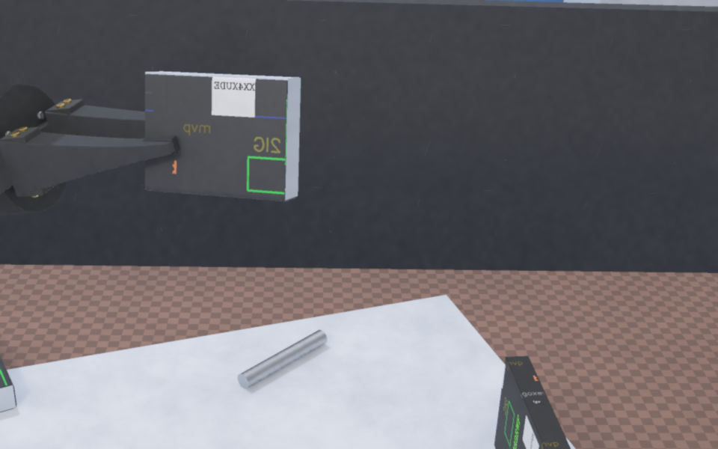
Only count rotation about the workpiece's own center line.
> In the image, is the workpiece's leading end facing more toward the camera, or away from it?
Toward
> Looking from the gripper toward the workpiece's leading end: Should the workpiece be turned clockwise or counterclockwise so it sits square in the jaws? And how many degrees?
Clockwise, 17.3°
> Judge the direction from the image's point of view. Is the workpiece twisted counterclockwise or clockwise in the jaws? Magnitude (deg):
Clockwise, 17.3°
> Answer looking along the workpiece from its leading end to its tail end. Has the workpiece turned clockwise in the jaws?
Yes
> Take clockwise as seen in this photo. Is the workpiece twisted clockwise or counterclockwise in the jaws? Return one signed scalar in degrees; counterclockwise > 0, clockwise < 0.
-17.3
